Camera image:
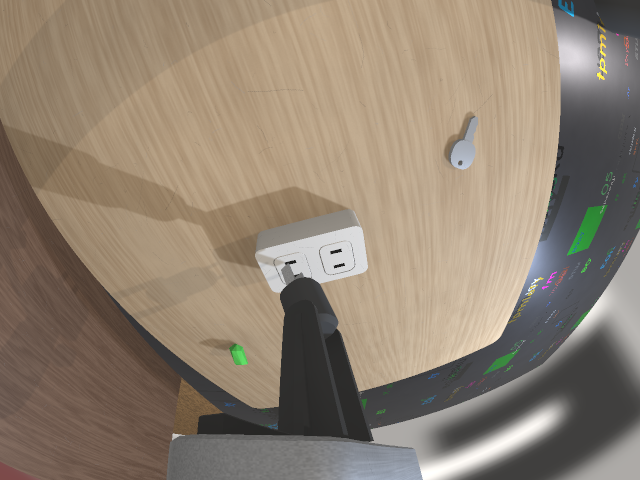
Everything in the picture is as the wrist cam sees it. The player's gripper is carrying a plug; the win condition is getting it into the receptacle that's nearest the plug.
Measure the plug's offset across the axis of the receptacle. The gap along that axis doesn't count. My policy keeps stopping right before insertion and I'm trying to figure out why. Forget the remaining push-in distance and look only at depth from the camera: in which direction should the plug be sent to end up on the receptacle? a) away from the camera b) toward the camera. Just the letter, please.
a

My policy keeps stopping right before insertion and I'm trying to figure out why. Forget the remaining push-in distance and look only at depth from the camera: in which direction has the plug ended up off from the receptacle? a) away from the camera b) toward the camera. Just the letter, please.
b

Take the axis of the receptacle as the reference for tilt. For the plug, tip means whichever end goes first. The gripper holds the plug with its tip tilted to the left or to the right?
The tip is tilted to the left.

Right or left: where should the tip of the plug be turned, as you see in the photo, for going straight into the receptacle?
right

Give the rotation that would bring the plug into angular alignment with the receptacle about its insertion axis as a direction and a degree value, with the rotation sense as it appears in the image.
clockwise 26.0 deg

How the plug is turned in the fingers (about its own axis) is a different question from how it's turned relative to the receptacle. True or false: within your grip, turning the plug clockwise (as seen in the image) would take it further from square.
False

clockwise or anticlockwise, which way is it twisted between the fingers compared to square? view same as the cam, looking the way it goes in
anticlockwise

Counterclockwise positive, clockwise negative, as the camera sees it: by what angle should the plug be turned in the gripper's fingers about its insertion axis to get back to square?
-10.7°
